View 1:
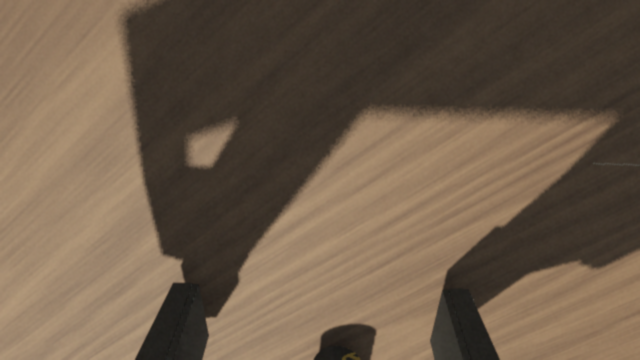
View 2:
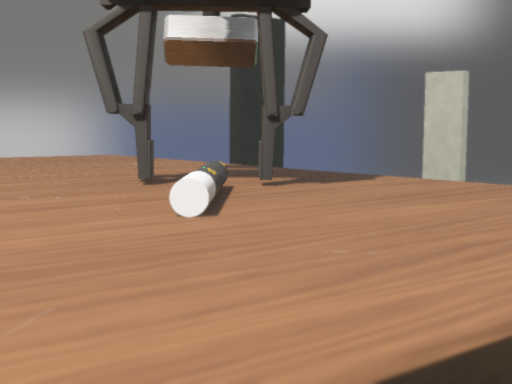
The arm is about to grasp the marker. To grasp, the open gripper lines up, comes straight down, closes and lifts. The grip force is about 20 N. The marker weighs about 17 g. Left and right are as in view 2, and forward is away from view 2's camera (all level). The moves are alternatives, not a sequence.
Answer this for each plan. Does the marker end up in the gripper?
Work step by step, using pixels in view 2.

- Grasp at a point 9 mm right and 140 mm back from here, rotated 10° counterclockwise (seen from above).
Open fingertips: (128, 202) and (278, 200)
Their height above the table: 5 mm
Way in: clear.
The fingers overlap it by 12 mm from their tips.
Width at the pads: 19 mm
Once gripped, the pads press on it head-on.
Weight: about 17 g
Center of mass: (204, 183), 51 mm horizontally from the middle of where it's gripped
The pads can hold that.
Answer: Yes.

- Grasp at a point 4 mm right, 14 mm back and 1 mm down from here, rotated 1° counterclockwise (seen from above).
Open fingertips: (155, 180) and (264, 181)
Their height above the table: 3 mm
Way in: clear.
The fingers overlap it by 13 mm from their tips.
Width at the pads: 15 mm
Once gripped, the pads press on it head-on.
Weight: about 17 g
Center of mass: (204, 183), 69 mm horizontally from the middle of where it's gripped
The pads can hold that.
Answer: Yes.

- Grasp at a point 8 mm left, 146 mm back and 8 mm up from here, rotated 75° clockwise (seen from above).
Open fingertips: (153, 179) and (180, 192)
Their height above the table: 12 mm
Way in: clear.
The fingers overlap it by 5 mm from their tips.
They meet a corner or a slope.
That's too steep for friction to hold.
Answer: No.

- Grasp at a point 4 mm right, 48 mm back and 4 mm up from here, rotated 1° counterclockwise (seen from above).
Open fingertips: (147, 177) and (266, 178)
Their height above the table: 8 mm
Way in: clear.
The fingers overlap it by 8 mm from their tips.
Width at the pads: 16 mm
Once gripped, the pads press on it about 5° from head-on.
Weight: about 17 g
Center of mass: (204, 183), 42 mm horizontally from the middle of where it's gripped
The pads can hold that.
Answer: Yes.

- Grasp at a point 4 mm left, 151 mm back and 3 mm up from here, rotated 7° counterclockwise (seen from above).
Open fingertips: (94, 197) and (251, 196)
Their height above the table: 7 mm
Way in: clear.
The fingers overlap it by 9 mm from their tips.
Width at the pads: 20 mm
Once gripped, the pads press on it head-on.
Weight: about 17 g
Center of mass: (204, 183), 61 mm horizontally from the middle of where it's gripped
The pads can hold that.
Answer: Yes.

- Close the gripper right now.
Open fingertips: (152, 177) and (259, 178)
Their height above the table: 4 mm
Way in: clear.
Between the pads: nothing. They close 9 mm to the side of it.
Answer: No.
